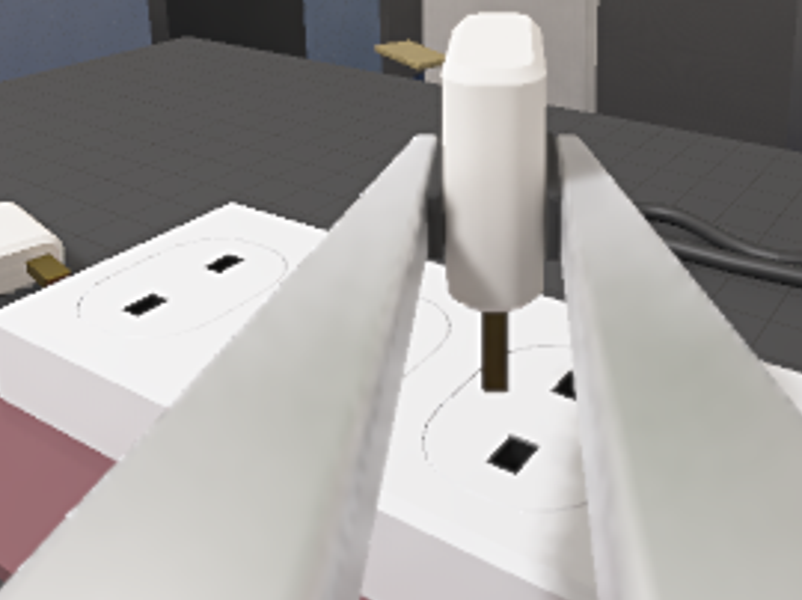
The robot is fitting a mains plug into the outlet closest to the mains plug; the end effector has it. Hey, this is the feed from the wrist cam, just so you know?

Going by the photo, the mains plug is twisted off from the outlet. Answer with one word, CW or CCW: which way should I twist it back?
CW
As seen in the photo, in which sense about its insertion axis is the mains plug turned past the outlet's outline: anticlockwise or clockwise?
anticlockwise
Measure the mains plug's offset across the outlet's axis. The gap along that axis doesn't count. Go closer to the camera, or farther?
Farther.
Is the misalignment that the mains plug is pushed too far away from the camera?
No
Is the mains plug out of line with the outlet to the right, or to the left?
left
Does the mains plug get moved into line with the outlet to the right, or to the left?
right
